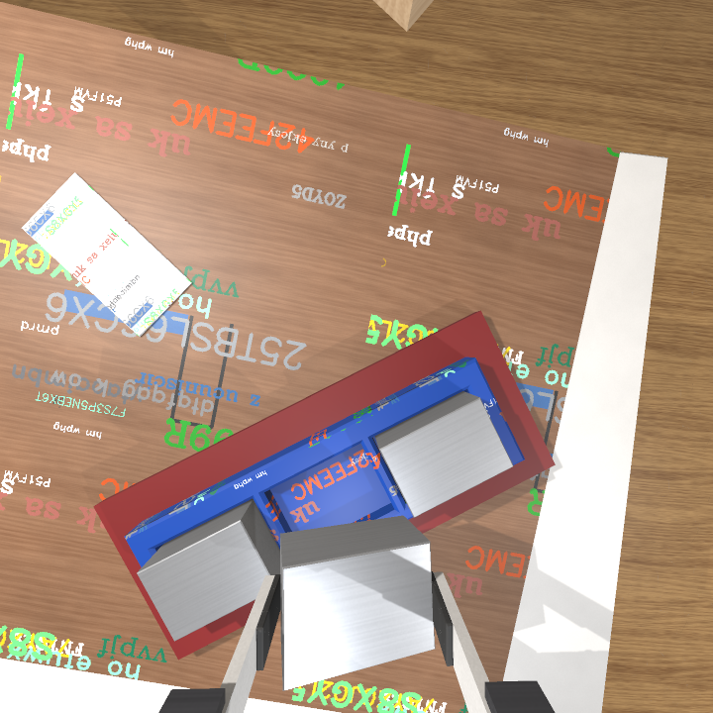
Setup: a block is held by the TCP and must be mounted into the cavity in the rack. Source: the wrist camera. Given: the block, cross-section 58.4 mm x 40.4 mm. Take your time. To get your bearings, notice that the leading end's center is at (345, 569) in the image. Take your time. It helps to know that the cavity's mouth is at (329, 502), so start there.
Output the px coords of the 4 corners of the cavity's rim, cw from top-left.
(263, 494), (361, 444), (395, 511), (298, 561)
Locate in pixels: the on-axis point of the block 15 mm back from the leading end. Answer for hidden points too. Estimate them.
(354, 589)
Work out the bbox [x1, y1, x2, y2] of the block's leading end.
[281, 516, 405, 630]
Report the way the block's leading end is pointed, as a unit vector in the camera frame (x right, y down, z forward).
[-0.26, 0.10, 0.96]
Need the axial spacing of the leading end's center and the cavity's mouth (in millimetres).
34
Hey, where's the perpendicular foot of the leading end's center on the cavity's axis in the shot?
(325, 539)
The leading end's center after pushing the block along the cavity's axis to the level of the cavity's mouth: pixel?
(345, 527)
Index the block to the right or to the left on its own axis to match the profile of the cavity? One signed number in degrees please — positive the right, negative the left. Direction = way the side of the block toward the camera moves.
-26
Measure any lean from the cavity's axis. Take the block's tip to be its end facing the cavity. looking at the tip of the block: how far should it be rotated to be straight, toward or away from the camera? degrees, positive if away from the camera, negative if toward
-8°
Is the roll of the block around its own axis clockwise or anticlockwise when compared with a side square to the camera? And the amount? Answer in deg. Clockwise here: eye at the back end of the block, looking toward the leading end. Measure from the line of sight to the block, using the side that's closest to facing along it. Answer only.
21° clockwise
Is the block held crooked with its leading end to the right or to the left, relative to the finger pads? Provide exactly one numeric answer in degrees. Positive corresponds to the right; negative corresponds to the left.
-14
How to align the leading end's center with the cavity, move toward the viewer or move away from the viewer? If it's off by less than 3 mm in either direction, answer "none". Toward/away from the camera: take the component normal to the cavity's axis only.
Toward
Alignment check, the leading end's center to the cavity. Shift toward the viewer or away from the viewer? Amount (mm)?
14 mm toward
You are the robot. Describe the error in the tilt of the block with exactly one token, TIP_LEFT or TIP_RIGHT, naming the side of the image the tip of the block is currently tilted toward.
TIP_LEFT
